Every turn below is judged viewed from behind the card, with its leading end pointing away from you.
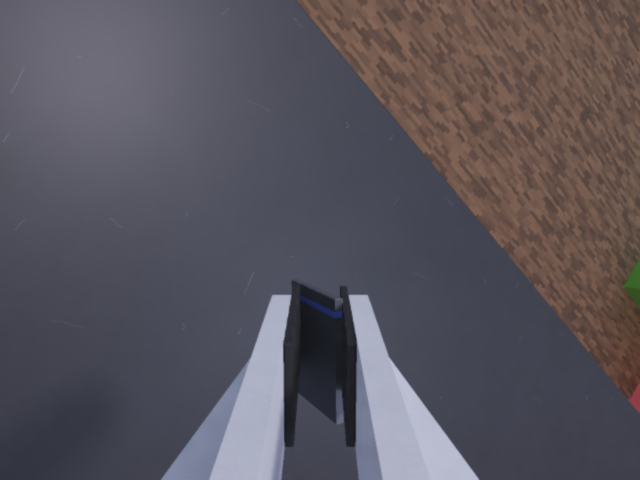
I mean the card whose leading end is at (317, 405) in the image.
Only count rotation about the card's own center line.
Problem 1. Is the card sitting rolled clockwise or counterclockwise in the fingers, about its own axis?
Counterclockwise
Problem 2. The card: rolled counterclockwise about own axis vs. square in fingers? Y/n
Yes
